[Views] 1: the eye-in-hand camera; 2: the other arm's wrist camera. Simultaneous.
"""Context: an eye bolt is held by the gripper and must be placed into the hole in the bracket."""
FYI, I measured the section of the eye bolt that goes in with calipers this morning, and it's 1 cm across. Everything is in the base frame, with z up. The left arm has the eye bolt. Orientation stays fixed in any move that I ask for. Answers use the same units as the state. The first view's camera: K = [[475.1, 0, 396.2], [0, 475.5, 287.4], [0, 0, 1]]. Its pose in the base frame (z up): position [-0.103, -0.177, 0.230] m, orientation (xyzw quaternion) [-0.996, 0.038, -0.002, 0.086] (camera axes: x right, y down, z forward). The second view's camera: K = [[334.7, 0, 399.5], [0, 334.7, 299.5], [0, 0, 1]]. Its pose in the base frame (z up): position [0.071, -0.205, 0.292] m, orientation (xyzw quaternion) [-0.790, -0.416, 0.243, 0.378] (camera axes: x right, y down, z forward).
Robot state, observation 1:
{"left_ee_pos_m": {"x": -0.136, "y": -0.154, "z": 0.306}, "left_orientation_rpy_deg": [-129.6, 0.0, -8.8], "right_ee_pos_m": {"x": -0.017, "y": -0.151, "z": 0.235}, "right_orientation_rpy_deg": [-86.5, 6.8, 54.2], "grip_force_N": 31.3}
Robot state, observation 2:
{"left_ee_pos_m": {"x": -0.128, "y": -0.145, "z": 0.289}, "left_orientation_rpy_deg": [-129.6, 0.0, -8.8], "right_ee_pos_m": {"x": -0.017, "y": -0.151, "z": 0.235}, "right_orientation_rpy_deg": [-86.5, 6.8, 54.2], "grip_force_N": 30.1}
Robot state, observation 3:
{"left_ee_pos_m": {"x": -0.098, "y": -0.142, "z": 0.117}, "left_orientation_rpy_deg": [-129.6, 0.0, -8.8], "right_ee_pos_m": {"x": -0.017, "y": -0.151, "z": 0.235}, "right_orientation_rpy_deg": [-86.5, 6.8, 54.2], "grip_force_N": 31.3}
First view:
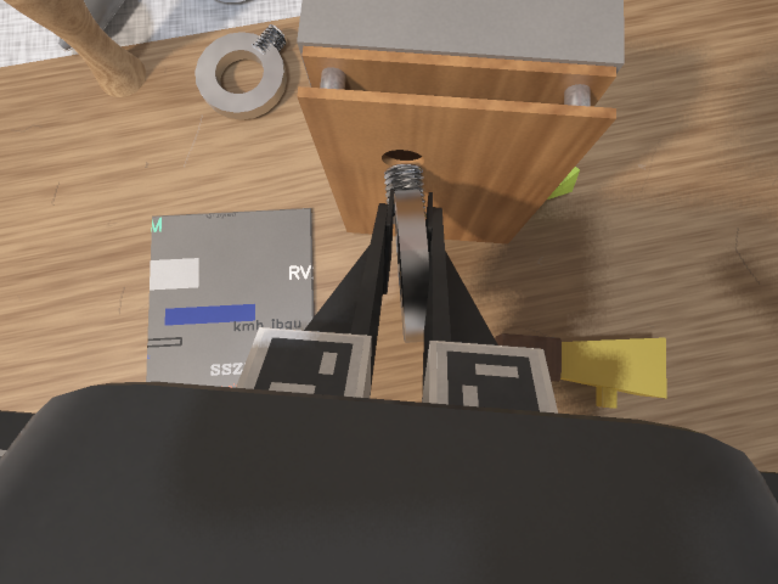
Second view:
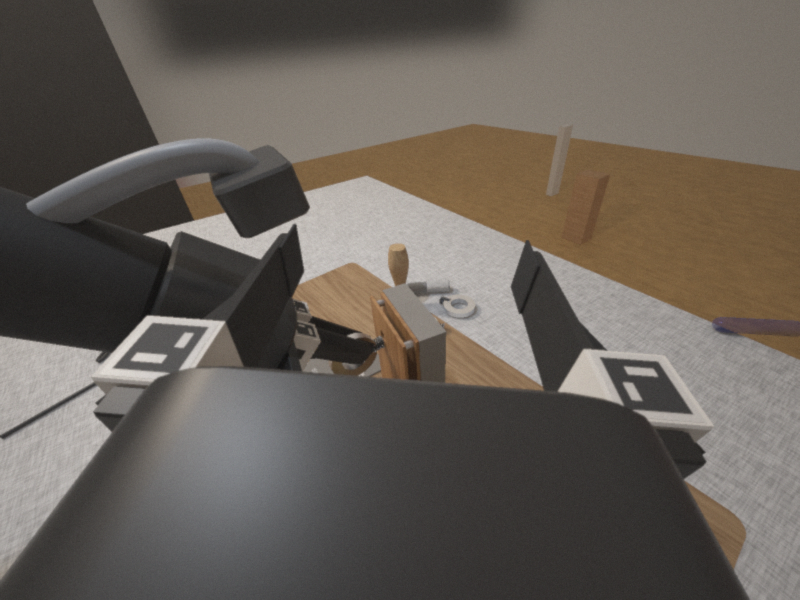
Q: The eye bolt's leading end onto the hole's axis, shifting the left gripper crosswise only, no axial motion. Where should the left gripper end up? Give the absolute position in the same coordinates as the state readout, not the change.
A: {"x": -0.098, "y": -0.142, "z": 0.122}
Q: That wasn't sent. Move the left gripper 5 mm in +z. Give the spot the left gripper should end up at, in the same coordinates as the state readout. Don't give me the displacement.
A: {"x": -0.098, "y": -0.142, "z": 0.122}
